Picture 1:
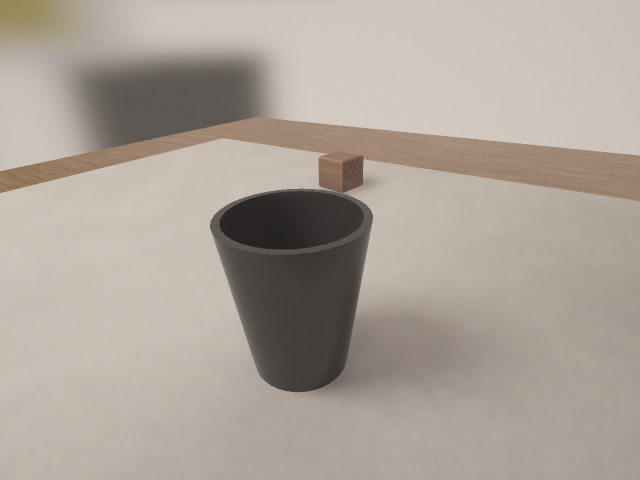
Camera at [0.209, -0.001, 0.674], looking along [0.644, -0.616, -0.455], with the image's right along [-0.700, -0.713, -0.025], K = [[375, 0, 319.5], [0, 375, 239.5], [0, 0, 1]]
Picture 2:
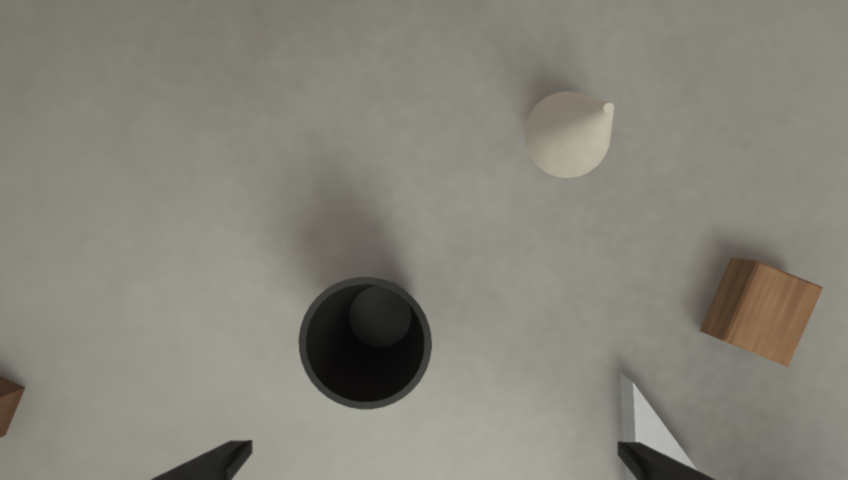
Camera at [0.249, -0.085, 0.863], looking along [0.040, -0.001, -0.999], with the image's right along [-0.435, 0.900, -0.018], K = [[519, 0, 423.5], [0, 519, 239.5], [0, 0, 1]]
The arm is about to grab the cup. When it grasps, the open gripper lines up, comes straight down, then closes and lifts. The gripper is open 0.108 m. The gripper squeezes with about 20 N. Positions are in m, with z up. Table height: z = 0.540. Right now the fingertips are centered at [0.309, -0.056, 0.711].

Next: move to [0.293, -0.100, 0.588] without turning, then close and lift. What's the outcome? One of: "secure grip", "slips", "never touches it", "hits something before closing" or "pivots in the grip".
slips

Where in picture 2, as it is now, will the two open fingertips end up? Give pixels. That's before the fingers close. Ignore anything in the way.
[270, 283] and [473, 283]
